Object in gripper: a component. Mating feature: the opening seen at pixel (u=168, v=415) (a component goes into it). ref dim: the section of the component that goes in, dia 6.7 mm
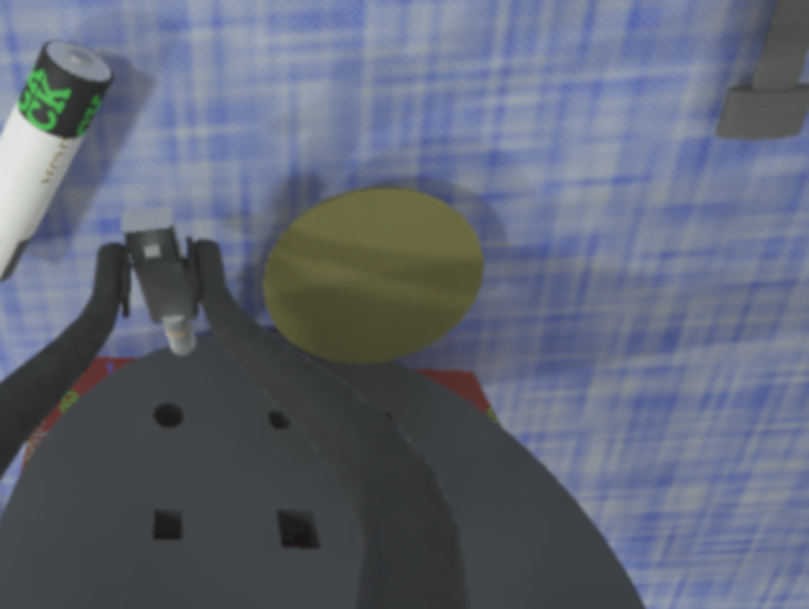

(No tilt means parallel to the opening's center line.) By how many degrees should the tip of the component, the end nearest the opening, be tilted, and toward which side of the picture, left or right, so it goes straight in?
9° to the left

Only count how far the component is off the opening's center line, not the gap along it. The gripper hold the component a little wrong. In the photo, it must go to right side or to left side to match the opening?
Left side

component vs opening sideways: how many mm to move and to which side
2.2 mm, left

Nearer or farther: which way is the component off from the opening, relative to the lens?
Farther

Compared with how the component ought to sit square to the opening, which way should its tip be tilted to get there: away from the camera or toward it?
Toward it
